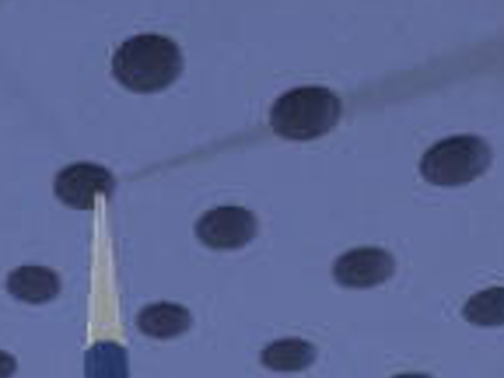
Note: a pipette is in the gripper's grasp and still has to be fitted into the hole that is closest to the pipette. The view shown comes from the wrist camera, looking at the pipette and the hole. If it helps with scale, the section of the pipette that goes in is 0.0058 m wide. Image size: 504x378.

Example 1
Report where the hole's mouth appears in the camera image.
(84, 186)
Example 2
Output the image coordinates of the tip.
(100, 195)
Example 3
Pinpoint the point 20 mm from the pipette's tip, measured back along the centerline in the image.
(102, 271)
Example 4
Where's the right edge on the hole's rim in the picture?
(116, 186)
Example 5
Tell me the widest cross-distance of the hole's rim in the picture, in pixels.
64
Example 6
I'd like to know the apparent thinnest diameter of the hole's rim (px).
48
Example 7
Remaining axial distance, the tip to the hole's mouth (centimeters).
0.3 cm
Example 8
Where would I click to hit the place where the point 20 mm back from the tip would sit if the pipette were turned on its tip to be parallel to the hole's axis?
(98, 278)
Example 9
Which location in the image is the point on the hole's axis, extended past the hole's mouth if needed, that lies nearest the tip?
(84, 196)
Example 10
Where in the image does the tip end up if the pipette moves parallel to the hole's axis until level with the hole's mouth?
(100, 186)
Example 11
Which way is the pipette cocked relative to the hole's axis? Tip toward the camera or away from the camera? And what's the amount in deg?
4 deg away
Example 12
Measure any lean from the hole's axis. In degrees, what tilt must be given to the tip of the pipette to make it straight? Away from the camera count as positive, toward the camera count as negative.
-4°
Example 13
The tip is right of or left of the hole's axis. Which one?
right
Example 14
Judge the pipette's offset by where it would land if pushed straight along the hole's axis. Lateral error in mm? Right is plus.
3 mm
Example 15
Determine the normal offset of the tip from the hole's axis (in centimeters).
0.3
